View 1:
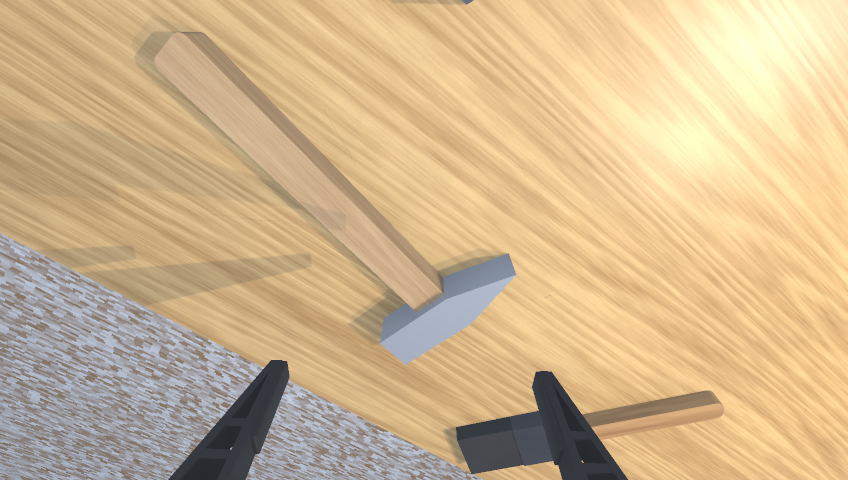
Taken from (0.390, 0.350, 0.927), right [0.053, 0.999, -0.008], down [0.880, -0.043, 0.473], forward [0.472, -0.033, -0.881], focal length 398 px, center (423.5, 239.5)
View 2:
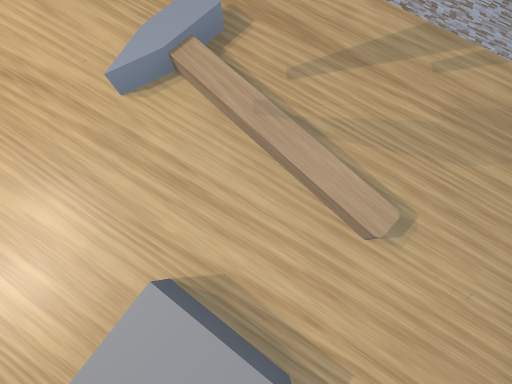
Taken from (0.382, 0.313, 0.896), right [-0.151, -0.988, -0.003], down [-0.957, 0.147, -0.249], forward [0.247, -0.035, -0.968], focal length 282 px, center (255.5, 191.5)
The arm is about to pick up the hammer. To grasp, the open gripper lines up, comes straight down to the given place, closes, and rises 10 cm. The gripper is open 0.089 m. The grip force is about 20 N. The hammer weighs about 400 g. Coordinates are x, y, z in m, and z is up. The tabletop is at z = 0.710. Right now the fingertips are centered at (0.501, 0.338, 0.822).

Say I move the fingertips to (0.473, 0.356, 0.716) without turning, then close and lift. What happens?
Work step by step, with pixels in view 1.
Open fingertips: (366, 188) and (524, 196)
Their height above the table: 0.006 m
Way in: a finger hits the hammer at (353, 203).
Answer: A finger hits the hammer on the way in.

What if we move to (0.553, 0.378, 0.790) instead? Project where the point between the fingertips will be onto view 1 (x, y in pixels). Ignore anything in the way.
(501, 396)

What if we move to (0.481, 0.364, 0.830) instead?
(487, 344)

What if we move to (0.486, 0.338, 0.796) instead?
(411, 296)

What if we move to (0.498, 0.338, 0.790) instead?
(414, 311)
